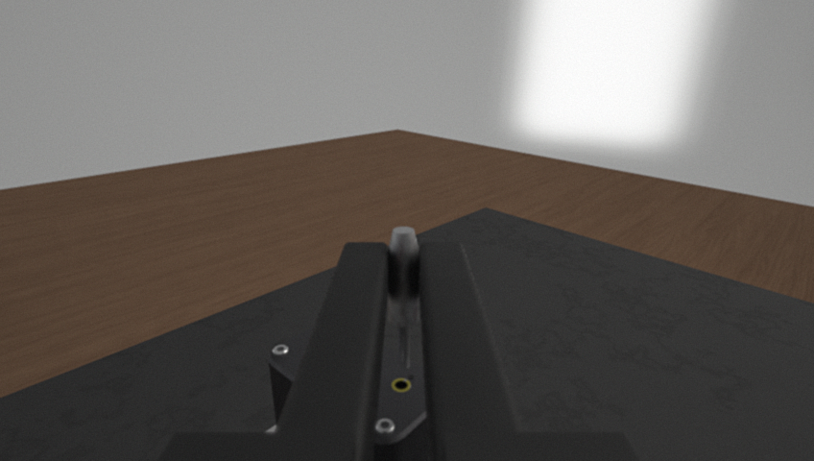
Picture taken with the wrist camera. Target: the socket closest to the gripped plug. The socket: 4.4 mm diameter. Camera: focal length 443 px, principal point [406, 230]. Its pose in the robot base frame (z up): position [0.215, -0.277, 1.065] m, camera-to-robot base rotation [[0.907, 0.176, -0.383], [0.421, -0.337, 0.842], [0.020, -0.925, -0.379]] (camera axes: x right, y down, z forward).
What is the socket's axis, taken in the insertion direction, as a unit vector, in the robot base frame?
[0.00, 0.00, -1.00]
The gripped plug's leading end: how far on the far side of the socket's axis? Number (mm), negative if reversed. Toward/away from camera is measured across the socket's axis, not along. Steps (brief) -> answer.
Lower end at [403, 367], socket at [401, 385]
Gap along the axis ≈ 5.5 mm
Pushed straight in, it lands at [403, 380]
Its miss has a component of 4.7 px to the far side
Scale that way ≈ 2.11 px/mm
Offset = 4.7 / 2.11 = 2.2 mm
Final answer: 2.2
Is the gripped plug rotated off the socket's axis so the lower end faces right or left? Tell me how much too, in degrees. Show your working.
Lower end at [403, 367]
30 mm back along its center line: [403, 284]
If it were straight, that would be at [405, 287]
The difference has a component of 1.9 px left
At about 3.28 px/mm, that's 1.9 / 3.28 = 0.6 mm
Its upper end leans asin(0.6 / 30) = 1° that way, so its lower end points right
Final answer: right, 1 degree
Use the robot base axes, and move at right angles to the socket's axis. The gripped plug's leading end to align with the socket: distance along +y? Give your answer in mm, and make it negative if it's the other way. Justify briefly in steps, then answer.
Move right ≈ -0.7 mm, along [0.91, 0.42, 0.00]
Move to the far side ≈ -2.2 mm, along [-0.42, 0.91, 0.00]
y: -0.7 × 0.42 + -2.2 × 0.91 = -2.3 mm
Final answer: -2.3
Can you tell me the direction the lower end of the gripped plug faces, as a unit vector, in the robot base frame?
[0.04, -0.04, -1.00]
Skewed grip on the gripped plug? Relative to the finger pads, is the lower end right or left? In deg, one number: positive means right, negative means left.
0
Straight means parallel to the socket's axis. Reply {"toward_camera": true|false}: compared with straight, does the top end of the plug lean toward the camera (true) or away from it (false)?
{"toward_camera": false}
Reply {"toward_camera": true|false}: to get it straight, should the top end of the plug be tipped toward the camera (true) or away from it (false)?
{"toward_camera": true}
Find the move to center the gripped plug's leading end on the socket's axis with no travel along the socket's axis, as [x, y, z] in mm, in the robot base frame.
[0.3, -2.3, 0.0]
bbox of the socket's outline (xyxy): [394, 380, 407, 389]
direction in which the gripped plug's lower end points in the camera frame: [0.00, 0.94, 0.33]
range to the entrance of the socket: 15.4 cm
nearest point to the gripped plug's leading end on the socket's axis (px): [401, 371]
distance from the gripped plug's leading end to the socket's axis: 2.4 mm
